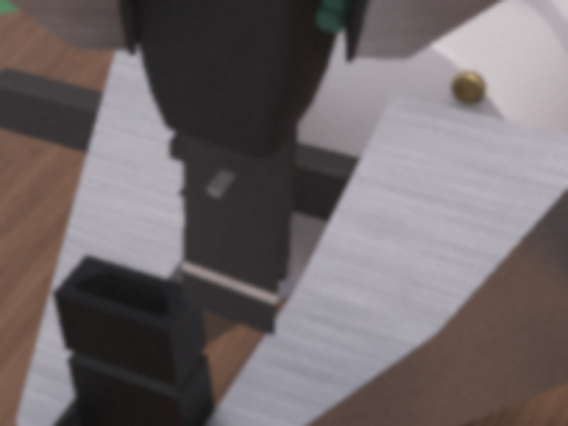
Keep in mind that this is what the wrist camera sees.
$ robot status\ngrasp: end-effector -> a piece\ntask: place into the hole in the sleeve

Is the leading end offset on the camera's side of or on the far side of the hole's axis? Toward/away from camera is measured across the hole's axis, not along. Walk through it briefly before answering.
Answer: Leading end at (233,311), hole at (125,290)
Gap along the axis ≈ 1.2 mm
Pushed straight in, it lands at (234,320)
Its miss has a component of 45.5 px towards the camera
Scale that way ≈ 6.8 px/mm
Offset = 45.5 / 6.8 = 6.7 mm
Answer: Camera's side
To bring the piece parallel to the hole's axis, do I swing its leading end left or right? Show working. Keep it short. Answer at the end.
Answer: Leading end at (233,311)
30 mm back along its center line: (240,71)
If it were straight, that would be at (207,61)
The difference has a component of 30.9 px right
At about 11.58 px/mm, that's 30.9 / 11.58 = 2.7 mm
Its back end leans asin(2.7 / 30) = 5° that way, so its leading end points left
Answer: Right
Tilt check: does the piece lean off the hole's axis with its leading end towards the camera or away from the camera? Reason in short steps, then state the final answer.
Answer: If it were straight, the piece would be seen about 46° from end-on
It's seen about 42° from end-on
Its back end leans 46 - 42 = 4° towards the camera, so its leading end points away from the camera
Answer: Away
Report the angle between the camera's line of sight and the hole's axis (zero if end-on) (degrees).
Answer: 47
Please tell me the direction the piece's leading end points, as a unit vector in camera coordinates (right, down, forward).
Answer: [-0.03, 0.80, 0.60]
